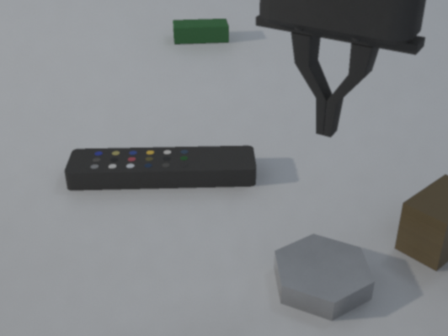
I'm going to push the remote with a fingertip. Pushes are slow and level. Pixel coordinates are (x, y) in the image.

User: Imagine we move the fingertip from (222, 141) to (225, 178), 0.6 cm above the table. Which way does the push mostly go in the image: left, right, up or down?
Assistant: down

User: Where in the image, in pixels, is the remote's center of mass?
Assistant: (162, 167)

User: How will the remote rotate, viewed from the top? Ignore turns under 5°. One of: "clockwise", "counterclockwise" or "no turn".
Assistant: clockwise
